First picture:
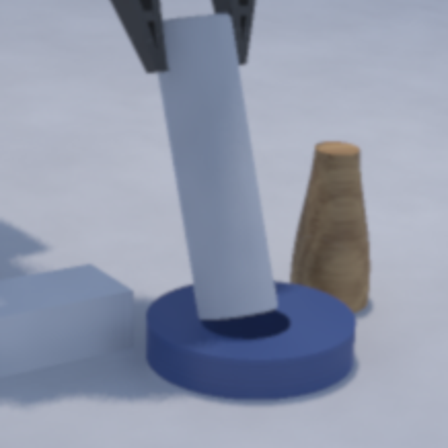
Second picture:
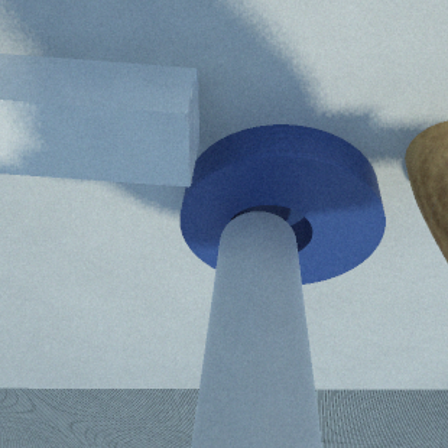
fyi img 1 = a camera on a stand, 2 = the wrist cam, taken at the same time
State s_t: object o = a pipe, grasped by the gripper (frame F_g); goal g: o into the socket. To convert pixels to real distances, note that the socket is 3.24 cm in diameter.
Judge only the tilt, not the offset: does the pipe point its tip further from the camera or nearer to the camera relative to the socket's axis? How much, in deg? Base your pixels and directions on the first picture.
17° nearer

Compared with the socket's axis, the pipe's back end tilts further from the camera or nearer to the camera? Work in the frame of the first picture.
Further

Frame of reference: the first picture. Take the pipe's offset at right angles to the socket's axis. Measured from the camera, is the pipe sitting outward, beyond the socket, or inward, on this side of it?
Inward

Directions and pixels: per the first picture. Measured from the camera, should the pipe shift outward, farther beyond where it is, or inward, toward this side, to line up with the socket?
Outward

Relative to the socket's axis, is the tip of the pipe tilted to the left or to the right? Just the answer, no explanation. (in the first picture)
Right

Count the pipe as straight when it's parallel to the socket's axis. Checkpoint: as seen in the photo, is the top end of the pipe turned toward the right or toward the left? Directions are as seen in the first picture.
left
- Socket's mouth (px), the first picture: (246, 321)
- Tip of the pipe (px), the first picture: (238, 312)
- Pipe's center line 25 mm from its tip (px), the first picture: (227, 244)
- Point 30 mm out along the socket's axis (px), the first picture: (248, 245)
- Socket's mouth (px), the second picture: (269, 233)
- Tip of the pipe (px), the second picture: (258, 244)
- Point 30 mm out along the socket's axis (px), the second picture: (267, 308)
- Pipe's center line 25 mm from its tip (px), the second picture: (257, 290)
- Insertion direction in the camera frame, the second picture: [0.03, -0.65, 0.76]
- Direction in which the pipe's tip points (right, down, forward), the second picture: [0.00, -0.35, 0.94]
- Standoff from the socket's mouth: 5.0 mm
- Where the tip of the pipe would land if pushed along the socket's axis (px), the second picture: (258, 233)
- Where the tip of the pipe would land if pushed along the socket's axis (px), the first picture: (238, 324)
